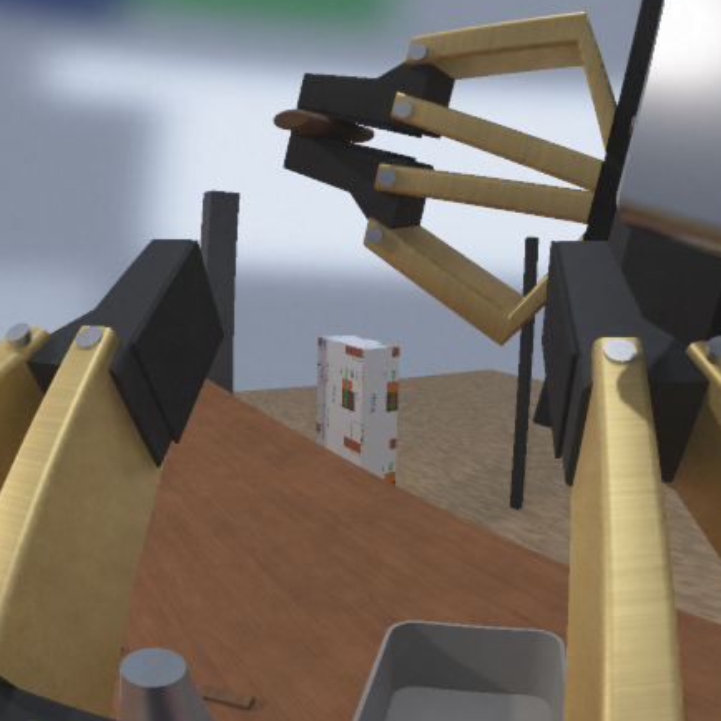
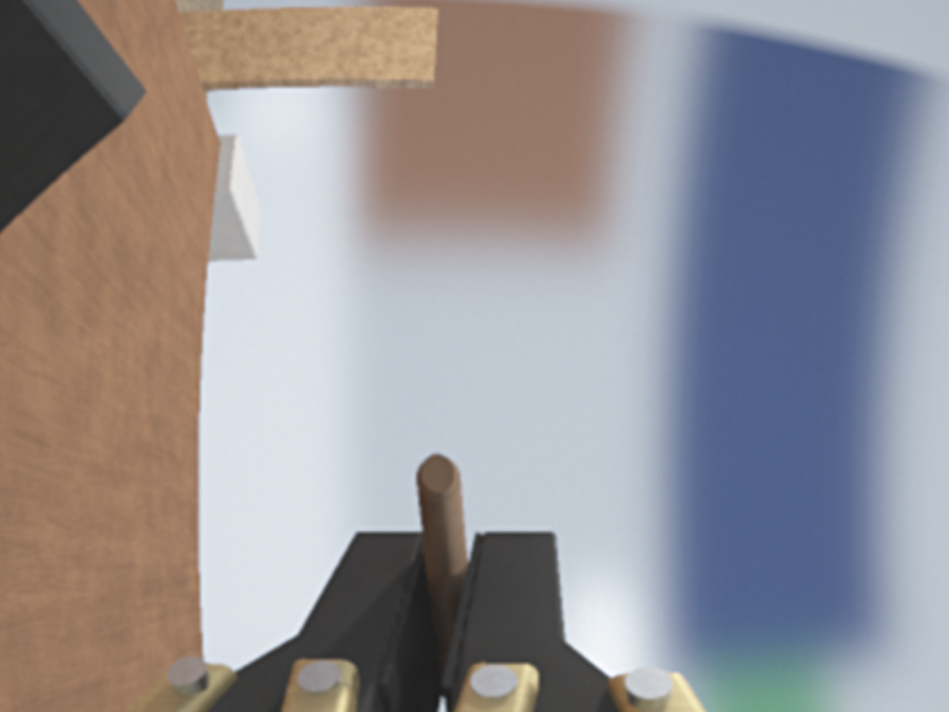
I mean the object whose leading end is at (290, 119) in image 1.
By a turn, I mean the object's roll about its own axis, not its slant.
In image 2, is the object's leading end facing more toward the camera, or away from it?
Toward
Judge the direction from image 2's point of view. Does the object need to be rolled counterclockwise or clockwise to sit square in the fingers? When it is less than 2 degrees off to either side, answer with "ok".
Clockwise
